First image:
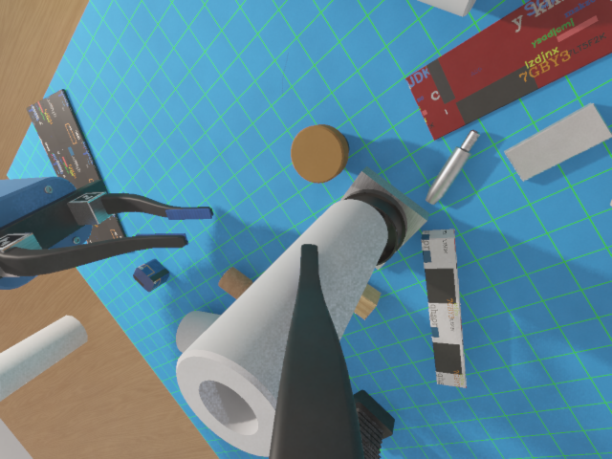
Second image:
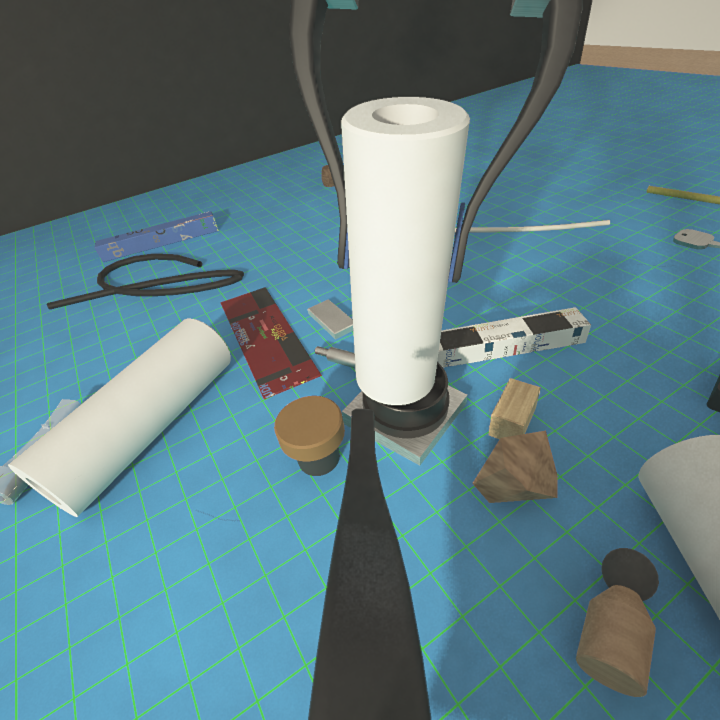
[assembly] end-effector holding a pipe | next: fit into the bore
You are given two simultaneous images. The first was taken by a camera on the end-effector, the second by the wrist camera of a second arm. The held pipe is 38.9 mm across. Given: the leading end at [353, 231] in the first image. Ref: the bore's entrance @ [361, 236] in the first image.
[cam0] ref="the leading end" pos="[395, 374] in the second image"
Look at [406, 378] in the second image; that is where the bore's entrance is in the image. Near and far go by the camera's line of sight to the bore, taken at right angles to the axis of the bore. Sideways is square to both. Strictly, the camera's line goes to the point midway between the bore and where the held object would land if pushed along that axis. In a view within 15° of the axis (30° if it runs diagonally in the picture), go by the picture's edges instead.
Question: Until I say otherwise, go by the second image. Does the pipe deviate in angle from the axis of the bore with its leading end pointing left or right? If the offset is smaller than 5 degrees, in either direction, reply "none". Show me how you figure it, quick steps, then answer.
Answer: Leading end at [395, 374]
50 mm back along its center line: [398, 291]
If it were straight, that would be at [397, 291]
The difference has a component of 1.1 px right
At about 2.43 px/mm, that's 1.1 / 2.43 = 0.5 mm
Its rear end leans asin(0.5 / 50) = 1° that way, so its leading end points left
Final answer: none
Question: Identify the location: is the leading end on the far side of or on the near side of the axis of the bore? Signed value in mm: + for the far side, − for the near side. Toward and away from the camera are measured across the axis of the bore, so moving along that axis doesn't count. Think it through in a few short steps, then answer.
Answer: The second image: leading end at [395, 374], bore at [406, 378]
The first image: leading end at [353, 231], bore at [361, 236]
Let g be the gap along the axis, d the offset away from the second image's camera, and s the offset to the right in the second image
s ≈ -5.6 mm
In the second image it looks 1.9 mm out along the axis: 0.68 g + 0.74 d + 0.01 s = 1.9
In the first image it looks 0.2 mm out along the axis: 0.51 g - 0.37 d + 0.77 s = 0.2
Solving: g = 6.5 mm, d = -3.3 mm
Final answer: -3.3
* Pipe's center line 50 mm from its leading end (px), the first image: [319, 278]
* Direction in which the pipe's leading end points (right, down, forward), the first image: [0.43, -0.41, 0.81]
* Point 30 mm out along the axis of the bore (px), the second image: [408, 334]
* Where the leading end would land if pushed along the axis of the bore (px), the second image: [395, 383]
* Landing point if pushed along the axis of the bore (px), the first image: [356, 226]
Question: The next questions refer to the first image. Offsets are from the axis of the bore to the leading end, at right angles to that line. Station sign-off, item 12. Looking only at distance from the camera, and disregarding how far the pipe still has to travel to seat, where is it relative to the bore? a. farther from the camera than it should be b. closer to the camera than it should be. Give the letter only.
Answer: b
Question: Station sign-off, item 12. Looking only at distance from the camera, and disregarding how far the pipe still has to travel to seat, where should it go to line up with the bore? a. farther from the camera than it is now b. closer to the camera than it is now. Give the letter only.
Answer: a
